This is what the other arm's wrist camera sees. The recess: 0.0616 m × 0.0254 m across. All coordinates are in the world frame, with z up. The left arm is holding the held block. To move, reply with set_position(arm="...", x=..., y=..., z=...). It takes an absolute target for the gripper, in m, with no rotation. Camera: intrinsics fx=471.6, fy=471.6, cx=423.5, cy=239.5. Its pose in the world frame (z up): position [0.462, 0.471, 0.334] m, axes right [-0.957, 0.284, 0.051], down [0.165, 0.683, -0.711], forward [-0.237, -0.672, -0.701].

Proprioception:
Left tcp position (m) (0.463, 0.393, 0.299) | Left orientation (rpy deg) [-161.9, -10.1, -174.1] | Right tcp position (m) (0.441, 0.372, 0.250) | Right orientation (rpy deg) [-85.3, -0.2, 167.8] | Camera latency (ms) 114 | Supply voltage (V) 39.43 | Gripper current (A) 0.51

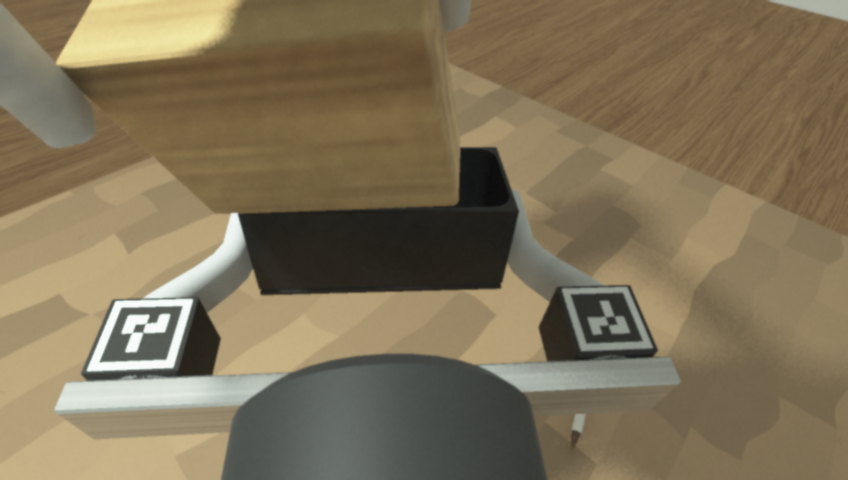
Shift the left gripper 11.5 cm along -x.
set_position(arm="left", x=0.348, y=0.393, z=0.299)
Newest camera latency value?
114 ms
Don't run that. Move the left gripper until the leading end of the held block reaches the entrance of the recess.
set_position(arm="left", x=0.451, y=0.385, z=0.291)
